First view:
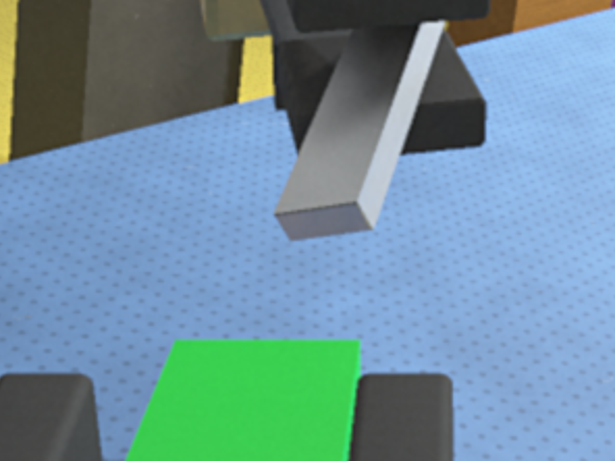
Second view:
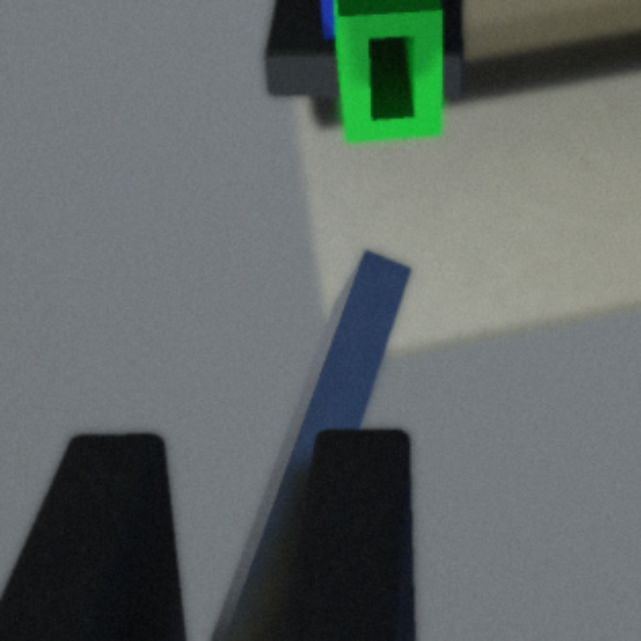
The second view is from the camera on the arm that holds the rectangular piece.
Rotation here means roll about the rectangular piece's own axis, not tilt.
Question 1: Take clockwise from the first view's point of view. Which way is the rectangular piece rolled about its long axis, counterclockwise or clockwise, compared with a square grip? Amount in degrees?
Counterclockwise, 20°
